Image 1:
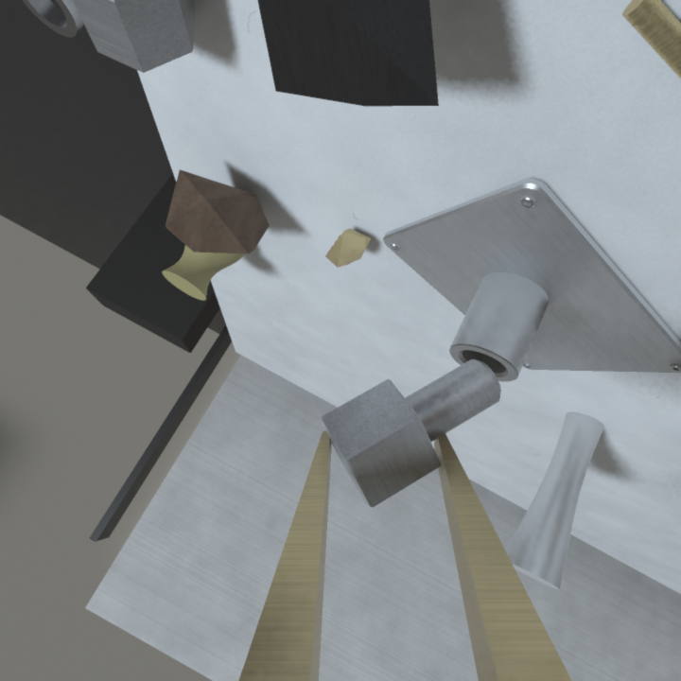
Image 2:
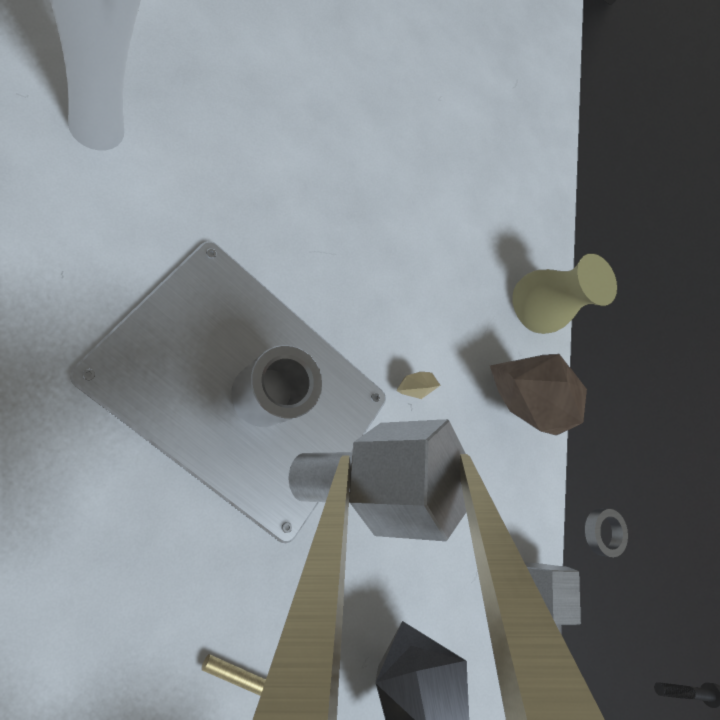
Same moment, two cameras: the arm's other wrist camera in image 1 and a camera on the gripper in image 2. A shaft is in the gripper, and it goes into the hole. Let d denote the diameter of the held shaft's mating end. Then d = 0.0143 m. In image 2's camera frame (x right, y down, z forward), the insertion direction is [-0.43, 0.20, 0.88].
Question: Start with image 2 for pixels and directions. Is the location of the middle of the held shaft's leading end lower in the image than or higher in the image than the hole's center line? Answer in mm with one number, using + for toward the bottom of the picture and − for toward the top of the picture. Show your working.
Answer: Tip at (299, 476), hole at (288, 381)
Gap along the axis ≈ 16.2 mm
Pushed straight in, it lands at (283, 477)
Its miss has a component of 91.0 px toward the bottom of the picture
Scale that way ≈ 2.98 px/mm
Offset = 91.0 / 2.98 = 30.5 mm
=> 30.5
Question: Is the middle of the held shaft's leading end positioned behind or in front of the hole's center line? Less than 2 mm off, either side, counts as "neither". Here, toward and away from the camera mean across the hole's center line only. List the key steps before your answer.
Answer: Image 2: tip at (299, 476), hole at (288, 381)
Image 1: tip at (488, 378), hole at (482, 363)
Let g be the gap along the axis, d the offset away from image 2's camera, and s the offset downward in image 2
s ≈ 30.6 mm
In image 2 it looks -11.0 mm out along the axis: 0.35 g + 0.91 d - 0.23 s = -11.0
In image 1 it looks 3.1 mm out along the axis: 0.93 g + 0.09 d - 0.36 s = 3.1
Solving: g = 16.2 mm, d = -10.6 mm
=> In front
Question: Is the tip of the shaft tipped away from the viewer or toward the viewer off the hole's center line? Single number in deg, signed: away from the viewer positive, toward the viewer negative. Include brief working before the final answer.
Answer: Tip at (299, 476)
30 mm back along its center line: (386, 477)
If it were straight, that would be at (338, 475)
The difference has a component of 53.0 px away from the viewer
At about 3.47 px/mm, that's 53.0 / 3.47 = 15.3 mm
Its back end leans asin(15.3 / 30) = 31° that way, so its tip points toward the viewer
=> -31
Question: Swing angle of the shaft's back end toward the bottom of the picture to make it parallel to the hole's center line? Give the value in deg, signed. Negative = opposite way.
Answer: -11
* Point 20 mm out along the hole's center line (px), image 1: (460, 412)
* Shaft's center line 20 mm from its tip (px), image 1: (430, 412)
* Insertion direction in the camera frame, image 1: [0.46, -0.84, 0.29]
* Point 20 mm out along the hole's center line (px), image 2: (307, 370)
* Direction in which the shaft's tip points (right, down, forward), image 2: [-0.85, 0.11, 0.52]
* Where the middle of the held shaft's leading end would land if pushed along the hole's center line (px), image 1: (508, 331)
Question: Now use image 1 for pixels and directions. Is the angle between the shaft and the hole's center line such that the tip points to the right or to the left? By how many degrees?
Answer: 33 deg right
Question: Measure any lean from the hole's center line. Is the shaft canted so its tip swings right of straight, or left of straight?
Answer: Right
